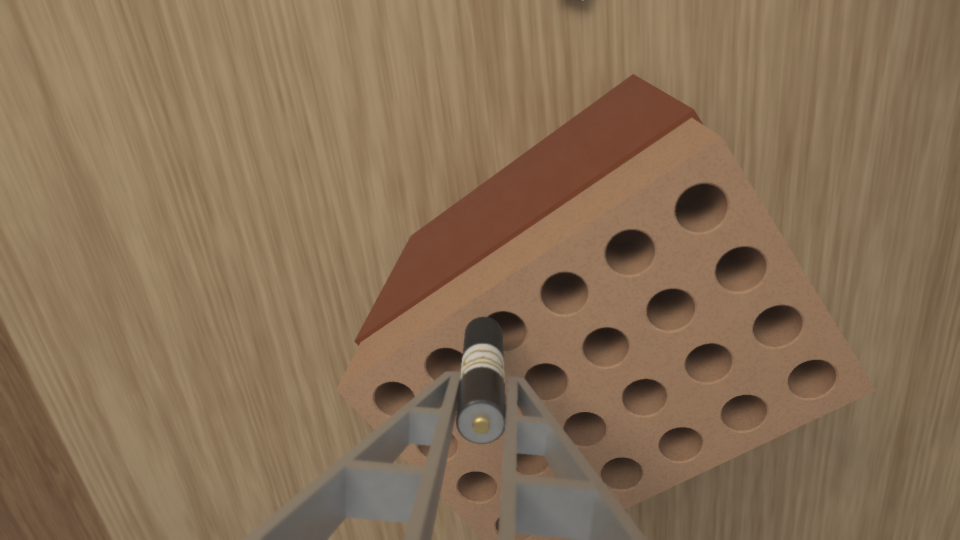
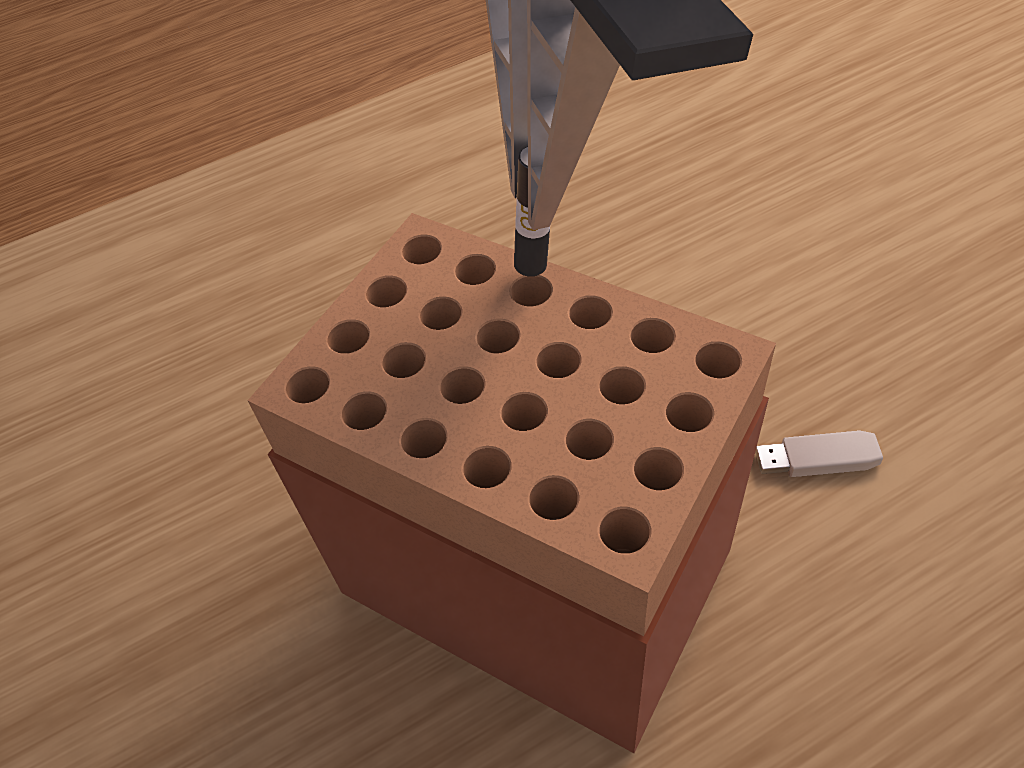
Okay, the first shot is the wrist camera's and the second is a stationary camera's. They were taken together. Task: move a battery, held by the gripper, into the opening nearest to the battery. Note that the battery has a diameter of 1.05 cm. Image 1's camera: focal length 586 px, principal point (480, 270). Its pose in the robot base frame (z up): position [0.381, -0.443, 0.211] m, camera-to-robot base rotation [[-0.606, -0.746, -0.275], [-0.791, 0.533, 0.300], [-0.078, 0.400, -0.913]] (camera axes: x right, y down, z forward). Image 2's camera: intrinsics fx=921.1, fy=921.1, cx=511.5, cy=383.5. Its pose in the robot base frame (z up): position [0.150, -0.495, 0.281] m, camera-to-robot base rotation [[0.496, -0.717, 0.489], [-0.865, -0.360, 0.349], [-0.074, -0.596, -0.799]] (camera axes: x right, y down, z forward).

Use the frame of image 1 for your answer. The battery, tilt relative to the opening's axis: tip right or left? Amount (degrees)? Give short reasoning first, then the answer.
Tip at (483, 333)
30 mm back along its center line: (482, 388)
If it were straight, that would be at (474, 398)
The difference has a component of 6.7 px right
At about 4.34 px/mm, that's 6.7 / 4.34 = 1.5 mm
Its back end leans asin(1.5 / 30) = 3° that way, so its tip points left
Answer: 3° left

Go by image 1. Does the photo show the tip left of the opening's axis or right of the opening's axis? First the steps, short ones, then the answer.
Tip at (483, 333), opening at (503, 332)
Gap along the axis ≈ 5.2 mm
Pushed straight in, it lands at (484, 324)
Its miss has a component of 19.5 px left
Scale that way ≈ 3.49 px/mm
Offset = 19.5 / 3.49 = 5.6 mm
Answer: left

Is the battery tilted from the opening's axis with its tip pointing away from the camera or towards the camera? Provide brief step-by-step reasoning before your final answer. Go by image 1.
Tip at (483, 333)
30 mm back along its center line: (482, 388)
If it were straight, that would be at (474, 398)
The difference has a component of 9.8 px towards the camera
At about 3.6 px/mm, that's 9.8 / 3.6 = 2.7 mm
Its back end leans asin(2.7 / 30) = 5° that way, so its tip points away from the camera
Answer: away

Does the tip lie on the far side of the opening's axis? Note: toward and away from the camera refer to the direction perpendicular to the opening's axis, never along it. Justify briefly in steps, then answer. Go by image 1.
Image 1: tip at (483, 333), opening at (503, 332)
Image 2: tip at (530, 265), opening at (531, 290)
Let g be the gap along the axis, d the offset away from image 1's camera, and s the offset to the right in image 1
s ≈ -5.6 mm
In image 1 it looks 0.8 mm out along the axis: 0.5 g + 0.87 d + 0.03 s = 0.8
In image 2 it looks 7.9 mm out along the axis: 0.68 g - 0.19 d - 0.71 s = 7.9
Solving: g = 5.2 mm, d = -1.9 mm
Answer: no
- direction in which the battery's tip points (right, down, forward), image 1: [0.02, -0.32, 0.95]
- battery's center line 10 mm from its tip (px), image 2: (531, 242)
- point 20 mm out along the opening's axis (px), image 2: (527, 244)
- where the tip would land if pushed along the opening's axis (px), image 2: (531, 276)

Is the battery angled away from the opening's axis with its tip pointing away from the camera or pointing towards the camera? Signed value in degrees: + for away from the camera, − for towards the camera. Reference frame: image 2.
2

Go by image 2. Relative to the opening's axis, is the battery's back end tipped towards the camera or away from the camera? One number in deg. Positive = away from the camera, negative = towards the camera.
-2

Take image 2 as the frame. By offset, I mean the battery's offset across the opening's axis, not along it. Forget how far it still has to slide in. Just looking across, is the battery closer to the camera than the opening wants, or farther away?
farther away
